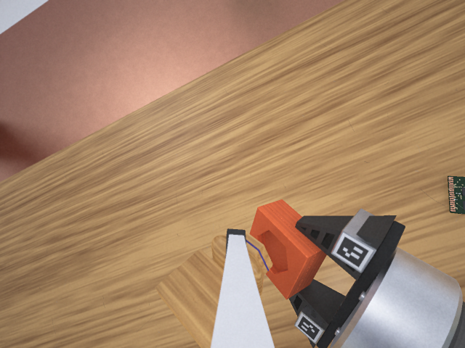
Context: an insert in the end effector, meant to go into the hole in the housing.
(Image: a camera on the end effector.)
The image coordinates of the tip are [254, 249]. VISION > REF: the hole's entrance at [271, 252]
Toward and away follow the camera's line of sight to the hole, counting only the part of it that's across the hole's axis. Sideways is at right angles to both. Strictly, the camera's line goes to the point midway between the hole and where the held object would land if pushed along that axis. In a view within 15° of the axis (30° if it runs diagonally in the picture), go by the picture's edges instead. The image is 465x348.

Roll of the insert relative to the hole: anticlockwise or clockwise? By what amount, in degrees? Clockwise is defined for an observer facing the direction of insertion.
2° anticlockwise

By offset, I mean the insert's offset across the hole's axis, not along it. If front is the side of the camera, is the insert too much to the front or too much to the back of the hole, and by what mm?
Too much to the front, 4.0 mm.

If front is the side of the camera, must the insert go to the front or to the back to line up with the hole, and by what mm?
To the back, 4.0 mm.

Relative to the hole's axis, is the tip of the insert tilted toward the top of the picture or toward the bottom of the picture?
up

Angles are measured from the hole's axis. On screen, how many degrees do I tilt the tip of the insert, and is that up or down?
18°, down
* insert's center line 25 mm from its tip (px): [225, 277]
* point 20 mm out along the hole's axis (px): [247, 264]
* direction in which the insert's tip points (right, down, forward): [0.70, -0.51, 0.51]
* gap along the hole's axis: 13.7 mm
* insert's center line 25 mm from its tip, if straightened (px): [220, 264]
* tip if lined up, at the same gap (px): [255, 260]
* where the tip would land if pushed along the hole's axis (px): [270, 241]
